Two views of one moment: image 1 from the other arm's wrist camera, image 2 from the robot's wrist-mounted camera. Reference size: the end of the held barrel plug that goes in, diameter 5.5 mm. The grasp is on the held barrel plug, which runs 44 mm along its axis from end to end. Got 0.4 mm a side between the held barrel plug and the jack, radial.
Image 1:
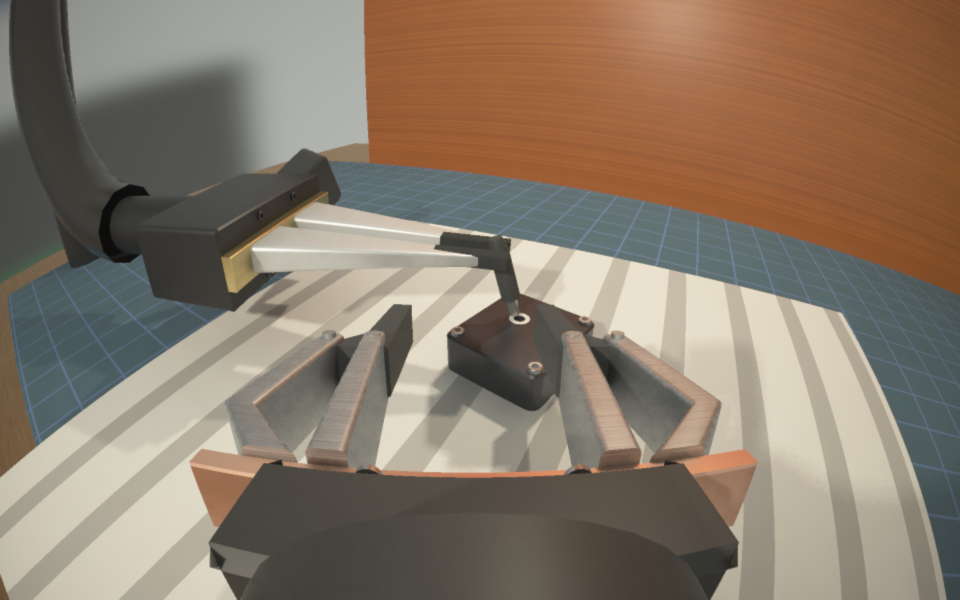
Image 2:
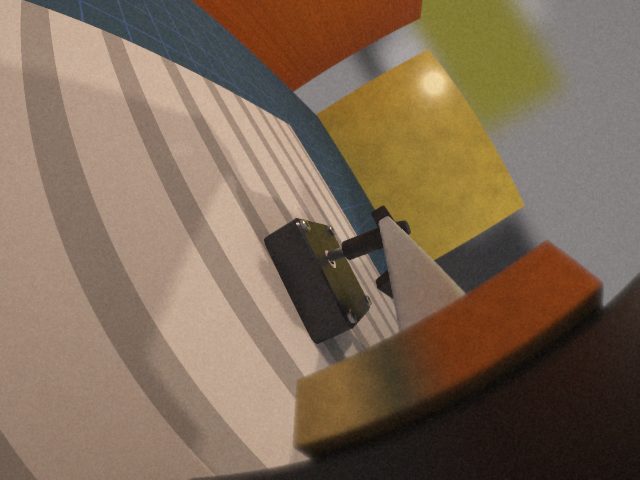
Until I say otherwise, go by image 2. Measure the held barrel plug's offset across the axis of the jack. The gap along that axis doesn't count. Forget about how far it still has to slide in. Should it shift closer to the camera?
No

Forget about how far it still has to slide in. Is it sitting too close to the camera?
Yes

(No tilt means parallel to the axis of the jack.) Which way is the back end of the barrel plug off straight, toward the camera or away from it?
Toward the camera, by 13°.

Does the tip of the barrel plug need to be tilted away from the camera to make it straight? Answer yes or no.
no

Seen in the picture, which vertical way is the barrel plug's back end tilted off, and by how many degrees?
Down, 8°

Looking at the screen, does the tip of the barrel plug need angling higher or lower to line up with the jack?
Lower

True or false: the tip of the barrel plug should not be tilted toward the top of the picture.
True

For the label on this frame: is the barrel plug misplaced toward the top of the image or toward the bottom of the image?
Top

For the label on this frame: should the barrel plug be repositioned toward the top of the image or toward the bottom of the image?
Bottom

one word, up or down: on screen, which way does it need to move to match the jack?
down
